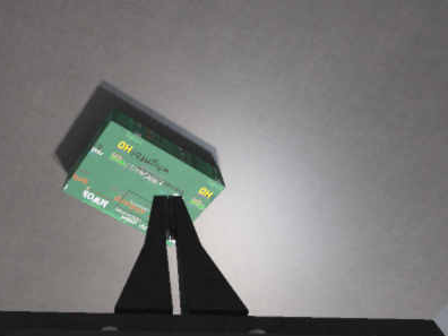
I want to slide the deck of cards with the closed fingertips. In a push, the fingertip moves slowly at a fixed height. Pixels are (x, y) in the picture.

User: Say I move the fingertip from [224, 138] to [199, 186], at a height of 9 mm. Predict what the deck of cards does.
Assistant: It slides, and turns clockwise by about 20° (seen from above).
